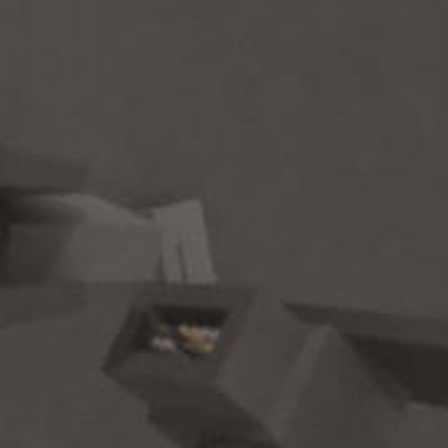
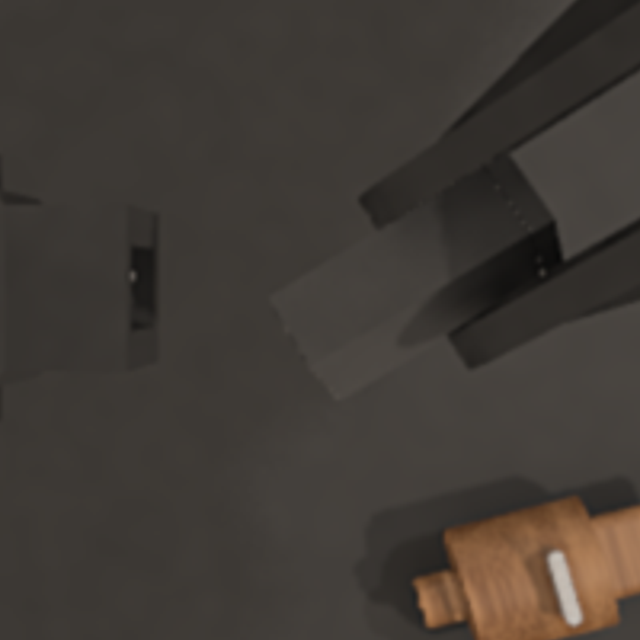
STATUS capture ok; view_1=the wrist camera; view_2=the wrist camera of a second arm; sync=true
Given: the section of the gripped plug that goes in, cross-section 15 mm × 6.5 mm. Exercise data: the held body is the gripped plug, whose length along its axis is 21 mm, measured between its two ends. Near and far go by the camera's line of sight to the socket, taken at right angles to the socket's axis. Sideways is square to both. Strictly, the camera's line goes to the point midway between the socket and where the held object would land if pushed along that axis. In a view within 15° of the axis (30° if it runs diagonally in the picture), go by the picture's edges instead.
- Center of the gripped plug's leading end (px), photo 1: (123, 236)
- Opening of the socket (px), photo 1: (176, 330)
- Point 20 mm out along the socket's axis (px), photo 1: (63, 242)
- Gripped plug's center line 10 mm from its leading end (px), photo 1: (53, 235)
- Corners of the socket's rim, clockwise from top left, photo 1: (148, 303), (230, 309), (206, 359), (125, 350)
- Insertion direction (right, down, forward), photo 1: [0.71, 0.54, 0.46]
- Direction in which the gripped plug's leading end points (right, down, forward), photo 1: [0.85, 0.01, 0.53]
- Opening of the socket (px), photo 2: (143, 287)
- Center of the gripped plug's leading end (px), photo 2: (303, 352)
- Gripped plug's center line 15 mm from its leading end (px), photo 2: (465, 254)
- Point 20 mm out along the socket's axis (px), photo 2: (390, 287)
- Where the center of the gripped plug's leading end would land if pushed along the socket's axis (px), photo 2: (143, 351)
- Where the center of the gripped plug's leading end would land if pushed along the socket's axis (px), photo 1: (194, 293)

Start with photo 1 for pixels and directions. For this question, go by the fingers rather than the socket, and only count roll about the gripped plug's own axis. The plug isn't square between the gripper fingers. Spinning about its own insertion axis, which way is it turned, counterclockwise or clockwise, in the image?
clockwise

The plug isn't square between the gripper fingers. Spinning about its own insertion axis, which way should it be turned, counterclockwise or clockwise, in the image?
counterclockwise

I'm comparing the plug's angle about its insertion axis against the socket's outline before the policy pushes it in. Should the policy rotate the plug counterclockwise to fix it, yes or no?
Yes.

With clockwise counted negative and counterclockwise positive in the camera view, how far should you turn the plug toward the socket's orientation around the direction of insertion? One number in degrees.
+15°

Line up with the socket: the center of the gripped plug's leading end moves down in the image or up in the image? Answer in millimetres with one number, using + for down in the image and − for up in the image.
5

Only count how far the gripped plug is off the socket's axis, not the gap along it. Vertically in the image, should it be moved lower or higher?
Lower

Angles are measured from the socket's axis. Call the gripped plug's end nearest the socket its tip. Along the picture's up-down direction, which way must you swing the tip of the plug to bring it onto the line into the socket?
Downward

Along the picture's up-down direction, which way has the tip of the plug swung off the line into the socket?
Upward
